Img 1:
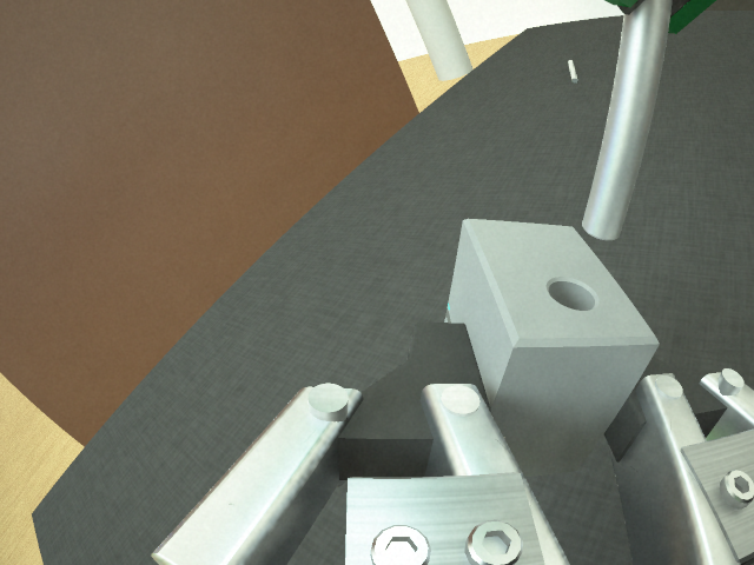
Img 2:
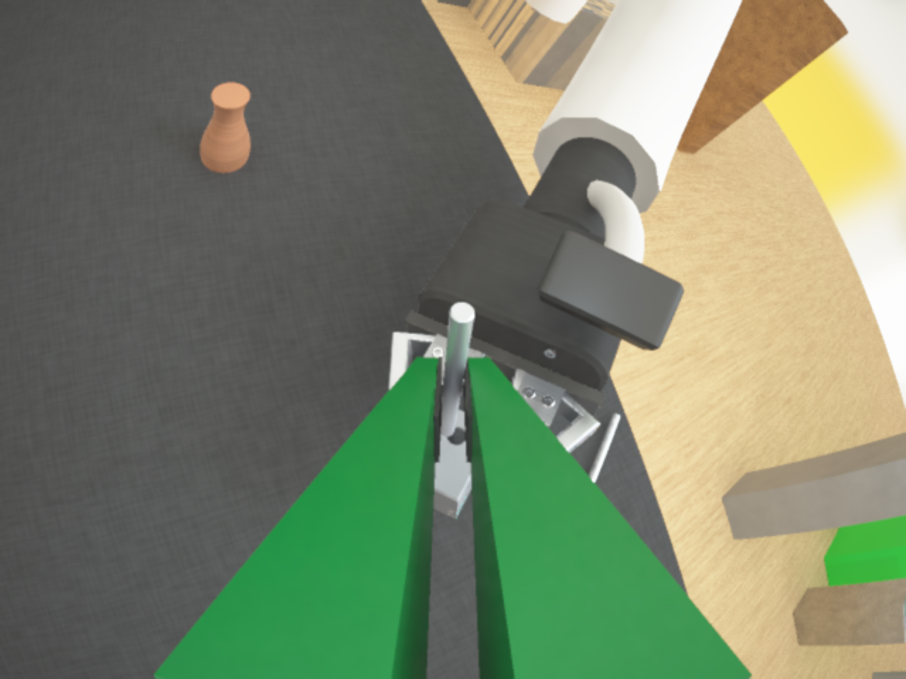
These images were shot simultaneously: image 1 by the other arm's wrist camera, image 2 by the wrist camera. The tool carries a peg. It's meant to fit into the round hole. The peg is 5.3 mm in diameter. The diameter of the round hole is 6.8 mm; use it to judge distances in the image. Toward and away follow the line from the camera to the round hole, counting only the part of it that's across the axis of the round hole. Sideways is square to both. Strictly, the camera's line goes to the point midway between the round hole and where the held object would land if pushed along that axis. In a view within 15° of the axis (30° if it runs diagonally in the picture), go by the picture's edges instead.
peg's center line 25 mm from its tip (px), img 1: (643,40)
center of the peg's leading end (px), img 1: (600,231)
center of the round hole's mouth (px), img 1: (572,292)
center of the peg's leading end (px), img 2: (446,429)
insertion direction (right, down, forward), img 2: [-0.02, 0.54, 0.84]
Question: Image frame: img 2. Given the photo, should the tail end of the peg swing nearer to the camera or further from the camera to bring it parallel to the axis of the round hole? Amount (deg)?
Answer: 0°
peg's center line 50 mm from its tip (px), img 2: (456,351)
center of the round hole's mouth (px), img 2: (456,435)
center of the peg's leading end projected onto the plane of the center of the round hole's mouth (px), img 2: (446,438)
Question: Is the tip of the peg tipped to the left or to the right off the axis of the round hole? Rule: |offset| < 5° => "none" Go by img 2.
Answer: none
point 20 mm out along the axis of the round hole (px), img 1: (617,149)
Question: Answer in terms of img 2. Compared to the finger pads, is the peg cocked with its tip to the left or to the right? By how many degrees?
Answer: left, 4°
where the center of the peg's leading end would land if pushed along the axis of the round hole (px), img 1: (582,282)
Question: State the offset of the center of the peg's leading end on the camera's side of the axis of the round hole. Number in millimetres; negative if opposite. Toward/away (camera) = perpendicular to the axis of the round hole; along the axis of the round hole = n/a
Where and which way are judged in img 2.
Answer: 1.2
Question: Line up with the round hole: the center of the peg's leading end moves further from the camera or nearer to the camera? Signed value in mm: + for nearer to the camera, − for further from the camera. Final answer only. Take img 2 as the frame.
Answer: -1.2
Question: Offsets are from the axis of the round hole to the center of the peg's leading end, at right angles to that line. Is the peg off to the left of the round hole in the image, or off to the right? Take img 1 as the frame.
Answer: It's off to the right.
